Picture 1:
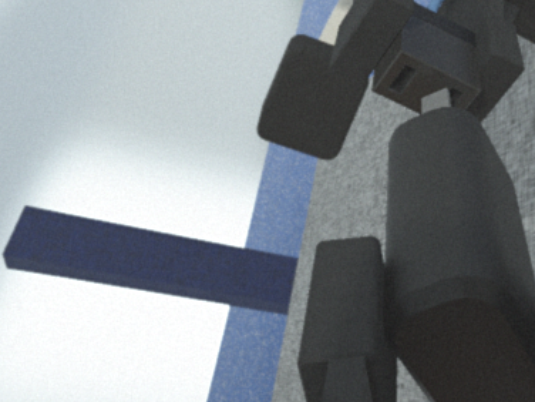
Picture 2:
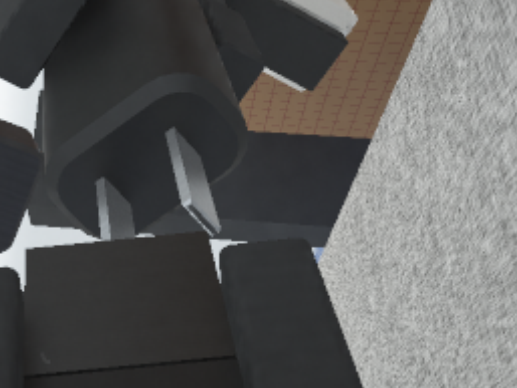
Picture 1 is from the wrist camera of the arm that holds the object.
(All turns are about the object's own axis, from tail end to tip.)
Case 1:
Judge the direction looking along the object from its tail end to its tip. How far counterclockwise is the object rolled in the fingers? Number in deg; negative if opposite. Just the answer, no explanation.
20.2
